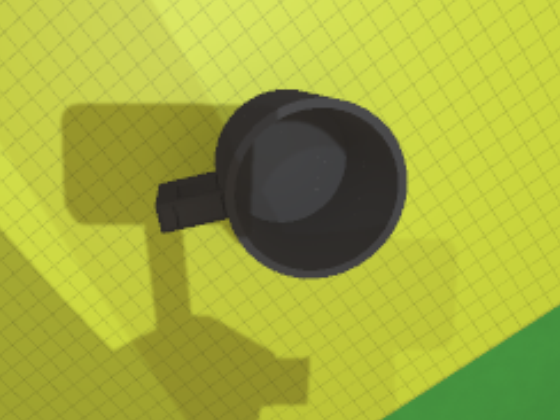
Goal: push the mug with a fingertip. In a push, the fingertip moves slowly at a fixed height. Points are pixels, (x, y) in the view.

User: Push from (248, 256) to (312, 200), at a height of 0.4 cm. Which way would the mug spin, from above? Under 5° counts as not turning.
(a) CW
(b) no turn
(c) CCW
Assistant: c
